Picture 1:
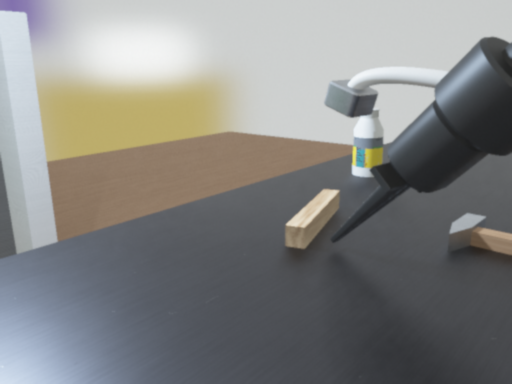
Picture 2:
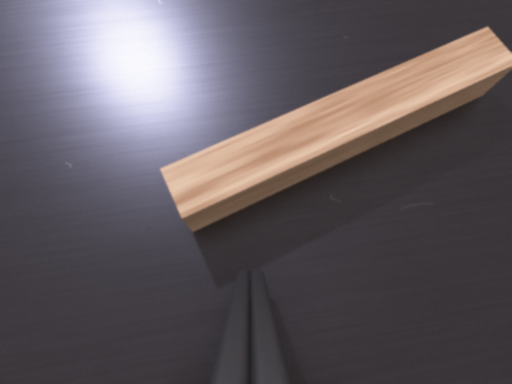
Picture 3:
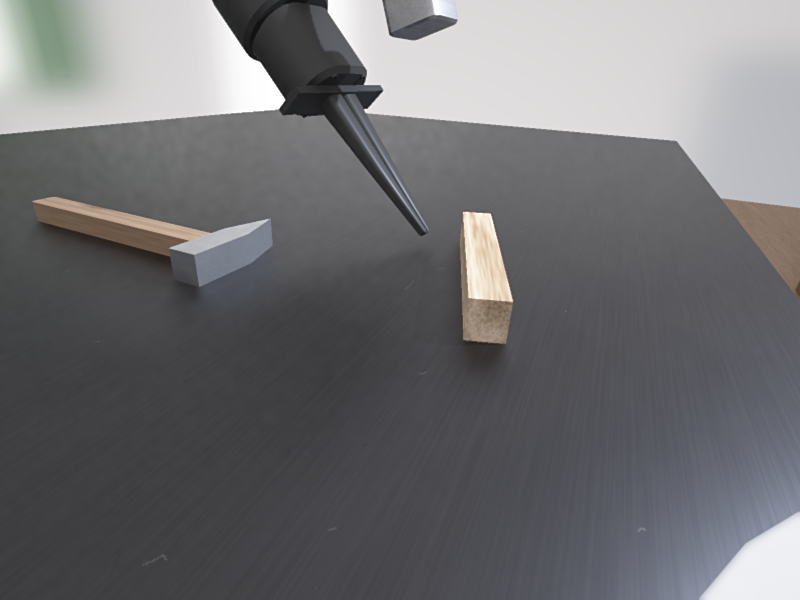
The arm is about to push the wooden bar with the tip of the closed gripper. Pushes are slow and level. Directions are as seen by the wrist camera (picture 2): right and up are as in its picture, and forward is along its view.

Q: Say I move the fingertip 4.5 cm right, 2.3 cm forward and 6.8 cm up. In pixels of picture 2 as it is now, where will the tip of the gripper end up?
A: (351, 109)

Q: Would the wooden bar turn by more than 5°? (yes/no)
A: yes
